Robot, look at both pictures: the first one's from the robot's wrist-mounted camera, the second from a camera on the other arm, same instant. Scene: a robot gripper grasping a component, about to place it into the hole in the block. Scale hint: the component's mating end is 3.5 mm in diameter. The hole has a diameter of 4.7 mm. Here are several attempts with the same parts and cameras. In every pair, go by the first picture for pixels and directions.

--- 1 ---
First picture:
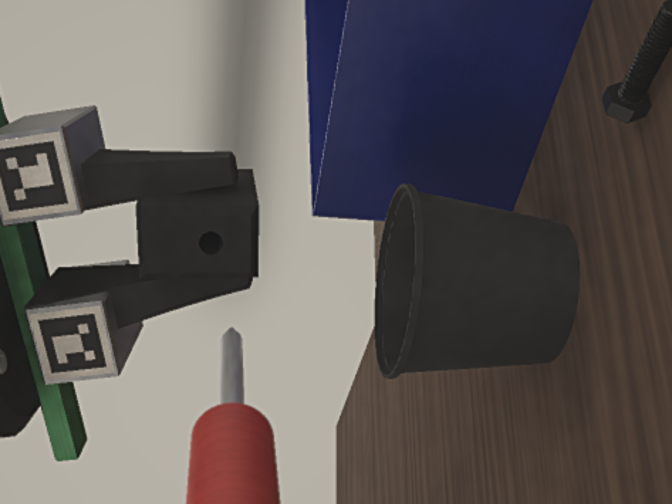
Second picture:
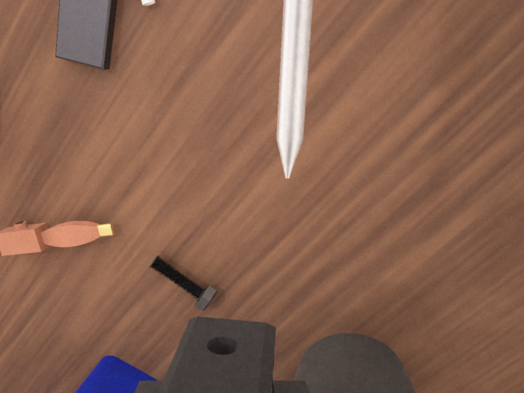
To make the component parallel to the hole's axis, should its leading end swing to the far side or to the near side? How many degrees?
0°
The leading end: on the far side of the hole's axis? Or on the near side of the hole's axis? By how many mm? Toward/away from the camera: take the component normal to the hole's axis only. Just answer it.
8.0 mm to the far side
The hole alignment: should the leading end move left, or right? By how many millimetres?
3.6 mm left

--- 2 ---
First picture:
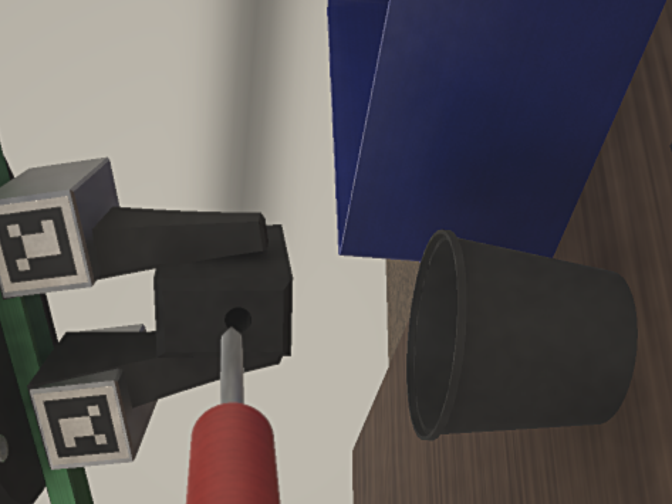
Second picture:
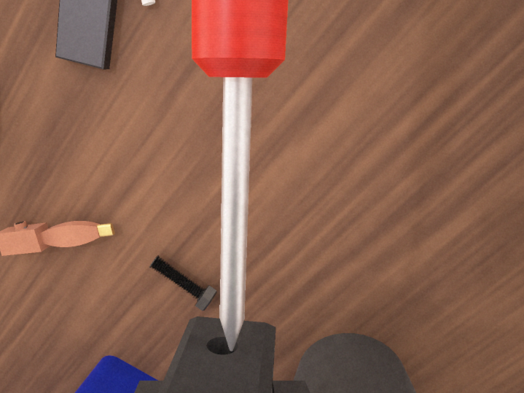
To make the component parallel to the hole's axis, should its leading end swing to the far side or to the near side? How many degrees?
0°
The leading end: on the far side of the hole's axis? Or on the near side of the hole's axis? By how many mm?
1.5 mm to the far side
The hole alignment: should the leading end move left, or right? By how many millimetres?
1.1 mm right

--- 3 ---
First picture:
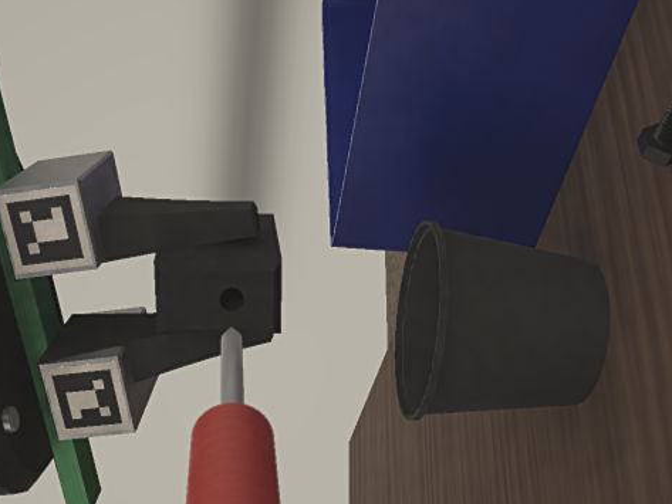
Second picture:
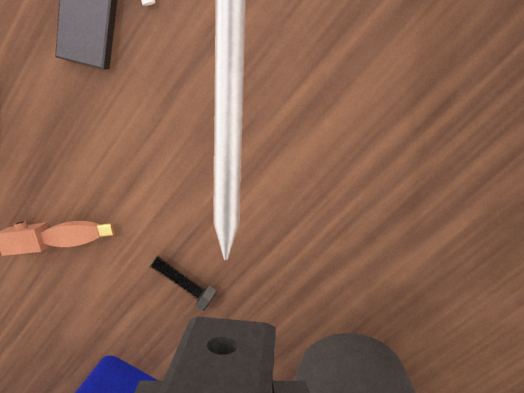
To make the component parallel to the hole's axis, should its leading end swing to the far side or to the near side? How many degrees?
0°
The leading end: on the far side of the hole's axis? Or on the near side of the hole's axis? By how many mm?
0.3 mm to the far side
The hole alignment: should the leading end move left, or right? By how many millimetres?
0.1 mm right

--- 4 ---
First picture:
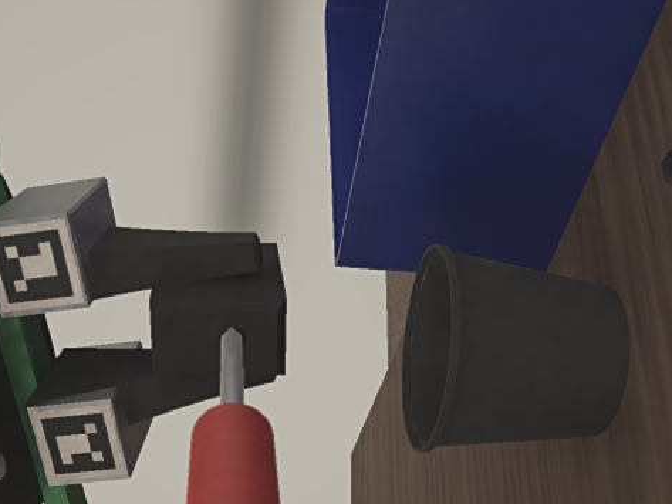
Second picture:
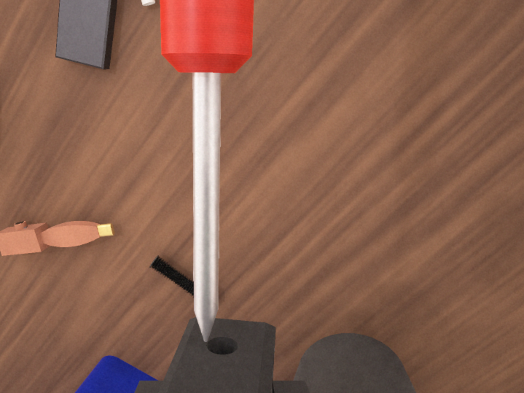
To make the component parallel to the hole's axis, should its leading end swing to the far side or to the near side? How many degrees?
0°
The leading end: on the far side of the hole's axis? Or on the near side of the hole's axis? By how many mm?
2.5 mm to the near side
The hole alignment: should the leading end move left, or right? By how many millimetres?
0.2 mm right

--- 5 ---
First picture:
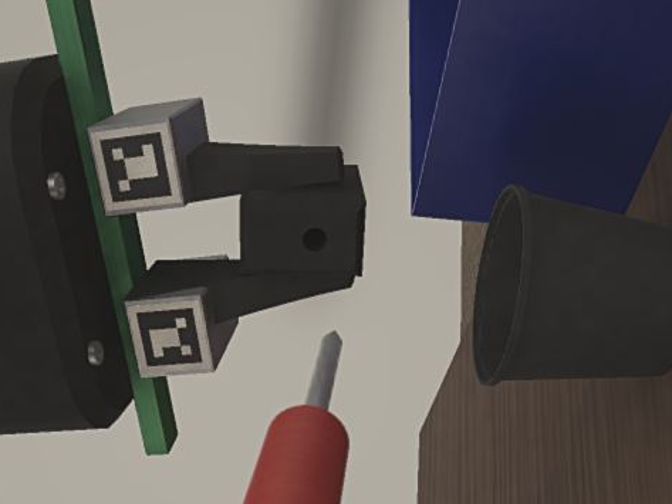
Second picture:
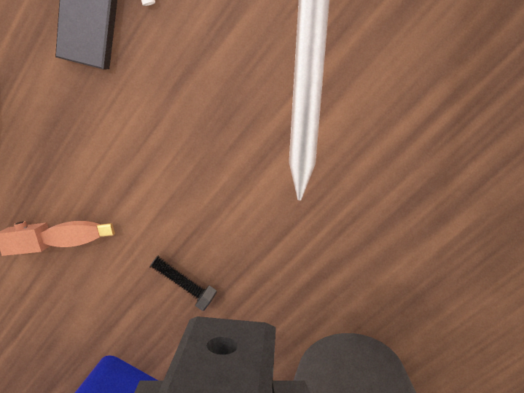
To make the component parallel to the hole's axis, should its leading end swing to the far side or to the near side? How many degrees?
1° to the near side
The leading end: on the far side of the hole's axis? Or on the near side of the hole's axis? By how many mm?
10.1 mm to the far side
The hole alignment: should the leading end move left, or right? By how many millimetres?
2.9 mm left
